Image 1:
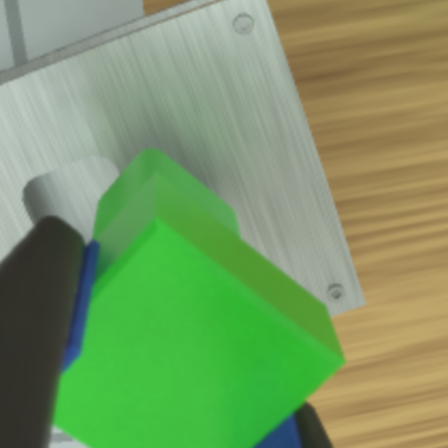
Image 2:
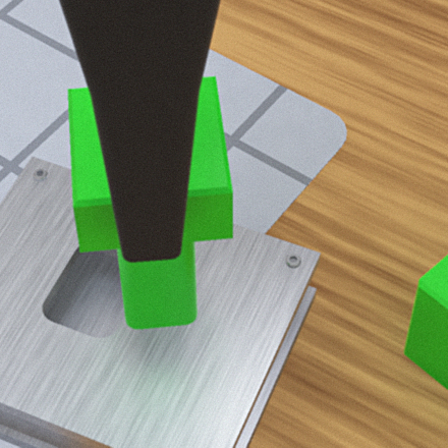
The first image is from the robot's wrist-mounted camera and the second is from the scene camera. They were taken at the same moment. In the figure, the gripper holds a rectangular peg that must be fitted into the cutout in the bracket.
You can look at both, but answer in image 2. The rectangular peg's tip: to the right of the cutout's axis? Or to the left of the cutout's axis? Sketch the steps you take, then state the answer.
Tip at (158, 286), cutout at (95, 288)
Gap along the axis ≈ 10.3 mm
Pushed straight in, it lands at (159, 310)
Its miss has a component of 61.8 px right
Scale that way ≈ 3.98 px/mm
Offset = 61.8 / 3.98 = 15.5 mm
Answer: right

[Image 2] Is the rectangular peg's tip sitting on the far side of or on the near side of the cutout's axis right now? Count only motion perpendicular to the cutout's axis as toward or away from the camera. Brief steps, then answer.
Image 2: tip at (158, 286), cutout at (95, 288)
Image 1: tip at (167, 212), cutout at (86, 225)
Let g be the gap along the axis, d the offset away from image 2's camera, and s the offset to the right in image 2
s ≈ 15.5 mm
In image 2 it looks -1.3 mm out along the axis: 0.58 g + 0.82 d - 0.03 s = -1.3
In image 1 it looks -5.6 mm out along the axis: 0.38 g - 0.41 d - 0.83 s = -5.6
Solving: g = 10.2 mm, d = -8.2 mm
Answer: near side

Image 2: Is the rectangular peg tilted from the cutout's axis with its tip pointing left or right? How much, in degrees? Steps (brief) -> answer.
Tip at (158, 286)
10 mm back along its center line: (156, 263)
If it were straight, that would be at (157, 262)
The difference has a component of 0.7 px left
At about 4.2 px/mm, that's 0.7 / 4.2 = 0.2 mm
Its back end leans asin(0.2 / 10) = 1° that way, so its tip points right
Answer: right, 1°

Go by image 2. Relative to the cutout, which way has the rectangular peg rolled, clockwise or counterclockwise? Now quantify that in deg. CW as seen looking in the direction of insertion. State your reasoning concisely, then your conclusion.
Across its tip, its midline runs from (123, 289) to (193, 283)
Matched to the cutout, that would run from (126, 275) to (191, 298)
So it's rolled about 29° counterclockwise
Answer: counterclockwise, 29°
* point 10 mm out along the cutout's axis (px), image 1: (82, 244)
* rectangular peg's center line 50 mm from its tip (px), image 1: (171, 354)
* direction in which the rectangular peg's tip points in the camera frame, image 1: [-0.08, -0.41, 0.91]
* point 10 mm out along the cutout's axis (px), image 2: (93, 265)
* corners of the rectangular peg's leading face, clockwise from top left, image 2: (120, 250), (189, 244), (198, 323), (126, 330)
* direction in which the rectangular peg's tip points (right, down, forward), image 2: [0.03, 0.64, 0.77]
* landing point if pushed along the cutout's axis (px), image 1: (167, 194)

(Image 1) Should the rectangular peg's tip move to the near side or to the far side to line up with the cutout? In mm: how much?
far side, 8.6 mm

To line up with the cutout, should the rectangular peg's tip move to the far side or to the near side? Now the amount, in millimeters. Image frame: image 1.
far side, 8.6 mm
